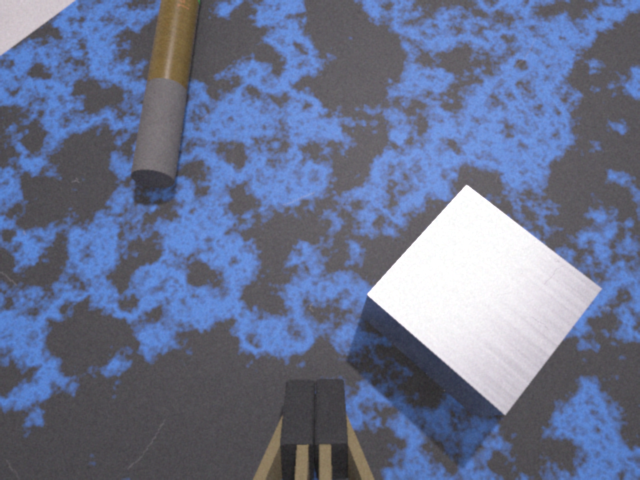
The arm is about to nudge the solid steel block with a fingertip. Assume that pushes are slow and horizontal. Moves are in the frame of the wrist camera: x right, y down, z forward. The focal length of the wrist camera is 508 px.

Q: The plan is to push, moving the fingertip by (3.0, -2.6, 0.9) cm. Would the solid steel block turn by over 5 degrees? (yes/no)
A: yes
